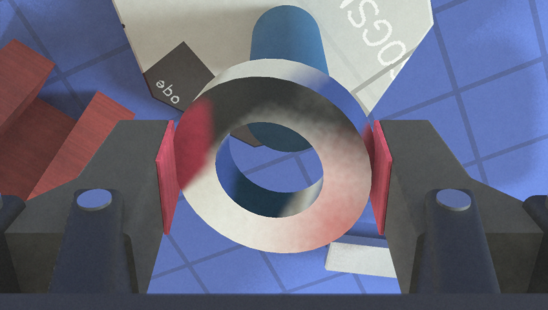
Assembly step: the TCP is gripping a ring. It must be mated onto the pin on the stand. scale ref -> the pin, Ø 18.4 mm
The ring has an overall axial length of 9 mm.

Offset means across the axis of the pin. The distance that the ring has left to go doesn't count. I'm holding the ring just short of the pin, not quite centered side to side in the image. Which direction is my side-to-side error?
Leftward.

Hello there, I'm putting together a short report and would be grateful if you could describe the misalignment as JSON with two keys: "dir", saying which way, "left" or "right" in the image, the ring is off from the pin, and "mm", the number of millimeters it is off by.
{"dir": "left", "mm": 2.4}

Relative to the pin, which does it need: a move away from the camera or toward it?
toward

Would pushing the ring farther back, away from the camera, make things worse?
Yes

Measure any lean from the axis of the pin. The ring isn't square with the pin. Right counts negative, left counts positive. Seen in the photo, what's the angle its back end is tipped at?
13°

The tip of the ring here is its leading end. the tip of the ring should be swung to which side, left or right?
left

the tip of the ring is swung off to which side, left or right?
right
